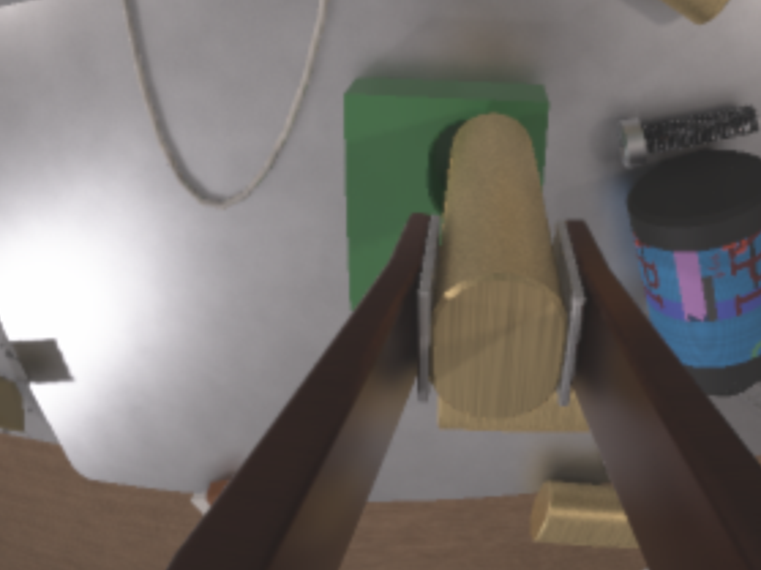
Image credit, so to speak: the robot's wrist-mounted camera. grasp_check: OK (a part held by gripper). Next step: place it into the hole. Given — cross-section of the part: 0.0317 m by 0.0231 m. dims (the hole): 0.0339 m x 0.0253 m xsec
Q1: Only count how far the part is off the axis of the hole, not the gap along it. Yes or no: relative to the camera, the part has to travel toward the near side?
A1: No
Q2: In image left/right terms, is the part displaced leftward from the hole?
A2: No
